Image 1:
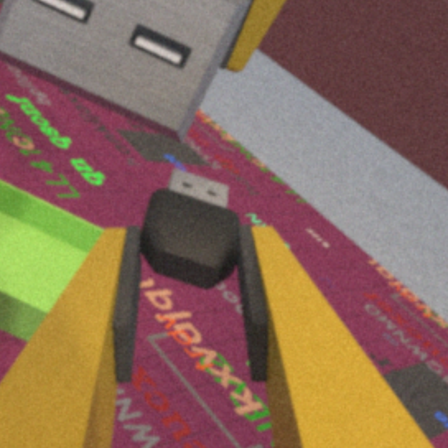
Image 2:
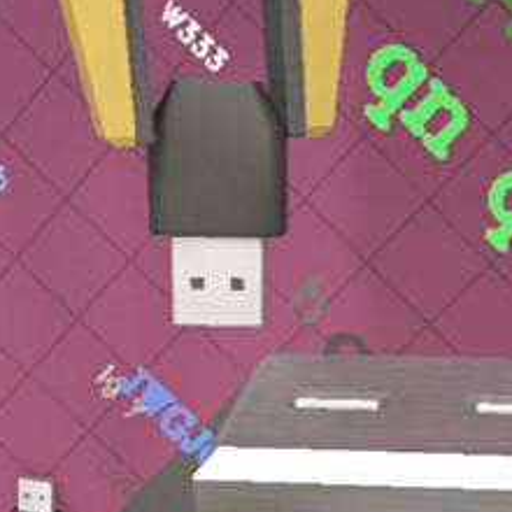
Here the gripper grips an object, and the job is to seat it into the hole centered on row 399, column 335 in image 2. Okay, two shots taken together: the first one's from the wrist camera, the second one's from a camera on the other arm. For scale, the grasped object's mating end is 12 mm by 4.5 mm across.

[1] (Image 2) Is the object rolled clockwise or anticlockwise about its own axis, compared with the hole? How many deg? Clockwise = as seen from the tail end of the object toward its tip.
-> 7° anticlockwise
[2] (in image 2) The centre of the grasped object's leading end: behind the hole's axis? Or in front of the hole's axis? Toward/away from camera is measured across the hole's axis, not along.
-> behind
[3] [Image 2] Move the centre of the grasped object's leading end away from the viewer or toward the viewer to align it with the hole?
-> toward
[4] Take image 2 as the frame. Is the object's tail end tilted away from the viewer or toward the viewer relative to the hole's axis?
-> away
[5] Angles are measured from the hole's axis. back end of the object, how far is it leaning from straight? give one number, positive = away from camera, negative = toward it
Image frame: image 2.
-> +12°
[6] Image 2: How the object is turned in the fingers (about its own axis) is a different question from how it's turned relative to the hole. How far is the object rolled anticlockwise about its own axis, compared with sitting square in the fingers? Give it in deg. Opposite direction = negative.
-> -19
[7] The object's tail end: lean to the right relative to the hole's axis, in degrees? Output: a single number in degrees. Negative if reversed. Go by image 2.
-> 3
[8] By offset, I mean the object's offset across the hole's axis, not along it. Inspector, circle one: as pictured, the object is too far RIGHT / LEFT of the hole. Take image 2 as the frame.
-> Left
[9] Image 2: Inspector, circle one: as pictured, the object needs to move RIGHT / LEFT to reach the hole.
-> Right
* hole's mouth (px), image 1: [160, 46]
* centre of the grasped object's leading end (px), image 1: [197, 185]
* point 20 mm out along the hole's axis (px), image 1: [158, 58]
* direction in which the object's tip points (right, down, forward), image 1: [0.12, -0.40, 0.91]
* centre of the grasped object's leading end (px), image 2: [220, 323]
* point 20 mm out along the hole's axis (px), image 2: [328, 232]
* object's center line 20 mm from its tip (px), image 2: [218, 174]
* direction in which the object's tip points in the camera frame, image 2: [-0.02, 0.98, 0.21]
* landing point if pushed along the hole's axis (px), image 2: [220, 329]
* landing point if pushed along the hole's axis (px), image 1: [197, 184]
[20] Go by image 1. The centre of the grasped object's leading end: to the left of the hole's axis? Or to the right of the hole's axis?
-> right
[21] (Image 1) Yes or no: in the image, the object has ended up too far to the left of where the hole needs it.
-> No
